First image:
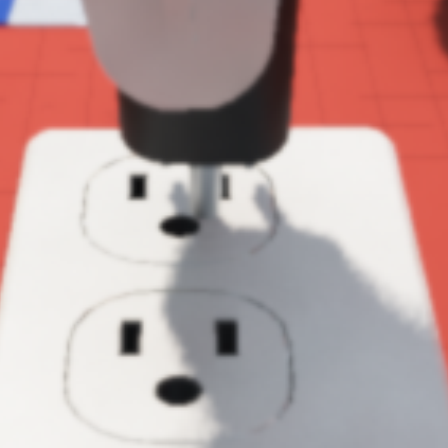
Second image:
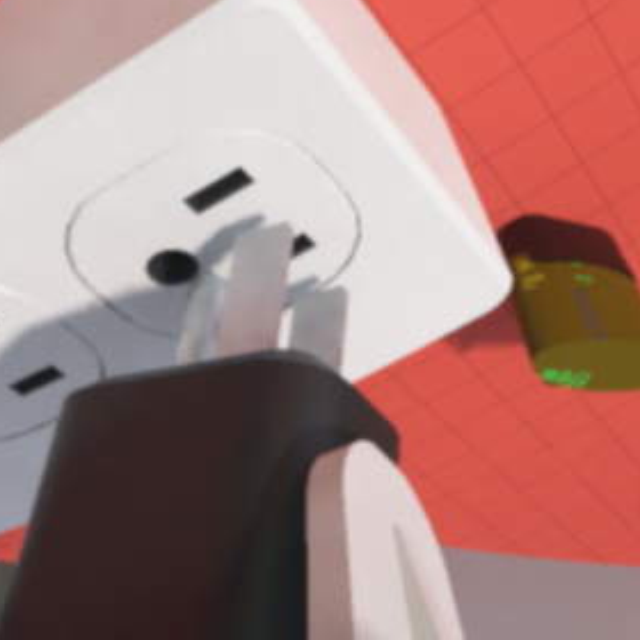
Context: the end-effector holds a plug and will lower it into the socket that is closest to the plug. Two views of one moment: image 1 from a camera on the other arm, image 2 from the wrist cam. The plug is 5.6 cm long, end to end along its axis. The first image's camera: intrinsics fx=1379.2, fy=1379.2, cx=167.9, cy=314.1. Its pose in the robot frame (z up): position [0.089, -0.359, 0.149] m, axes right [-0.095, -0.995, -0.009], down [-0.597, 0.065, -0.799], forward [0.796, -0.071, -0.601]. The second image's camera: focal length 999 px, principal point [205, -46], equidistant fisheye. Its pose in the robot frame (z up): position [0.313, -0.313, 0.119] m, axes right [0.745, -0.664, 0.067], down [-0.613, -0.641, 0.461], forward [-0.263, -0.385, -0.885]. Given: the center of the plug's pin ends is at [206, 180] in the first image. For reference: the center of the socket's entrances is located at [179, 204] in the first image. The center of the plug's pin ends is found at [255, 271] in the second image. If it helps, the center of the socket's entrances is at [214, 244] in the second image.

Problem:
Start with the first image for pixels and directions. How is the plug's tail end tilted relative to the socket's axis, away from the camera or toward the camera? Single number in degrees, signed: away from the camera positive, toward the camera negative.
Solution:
-16.0

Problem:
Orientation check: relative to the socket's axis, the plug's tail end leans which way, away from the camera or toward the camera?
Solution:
toward

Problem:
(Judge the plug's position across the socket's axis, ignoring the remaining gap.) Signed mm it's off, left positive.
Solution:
-4.1 mm

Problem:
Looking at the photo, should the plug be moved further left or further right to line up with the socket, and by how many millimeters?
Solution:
Further left, 4.1 mm

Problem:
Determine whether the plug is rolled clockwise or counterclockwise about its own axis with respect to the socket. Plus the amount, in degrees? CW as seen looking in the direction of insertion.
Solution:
clockwise, 3.1 degrees

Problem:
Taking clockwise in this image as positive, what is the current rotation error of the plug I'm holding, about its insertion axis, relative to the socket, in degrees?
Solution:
+3.1°

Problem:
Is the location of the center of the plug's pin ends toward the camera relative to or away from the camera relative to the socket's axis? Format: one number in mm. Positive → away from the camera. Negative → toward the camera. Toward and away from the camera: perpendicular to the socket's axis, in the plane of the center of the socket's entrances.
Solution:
+2.5

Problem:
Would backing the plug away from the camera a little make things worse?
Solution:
Yes
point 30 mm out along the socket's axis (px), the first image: [178, 20]
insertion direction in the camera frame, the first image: [0.01, 0.80, 0.60]
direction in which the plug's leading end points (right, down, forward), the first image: [0.02, 0.60, 0.80]
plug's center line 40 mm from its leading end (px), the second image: [194, 611]
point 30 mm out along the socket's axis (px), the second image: [238, 465]
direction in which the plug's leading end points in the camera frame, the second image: [0.16, -0.59, 0.79]
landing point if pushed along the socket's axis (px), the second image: [252, 254]
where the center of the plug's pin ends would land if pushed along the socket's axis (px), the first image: [206, 195]

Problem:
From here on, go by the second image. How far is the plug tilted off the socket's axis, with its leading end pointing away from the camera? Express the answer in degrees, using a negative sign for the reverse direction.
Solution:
-7.6

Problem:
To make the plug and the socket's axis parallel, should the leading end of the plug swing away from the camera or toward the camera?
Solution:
away
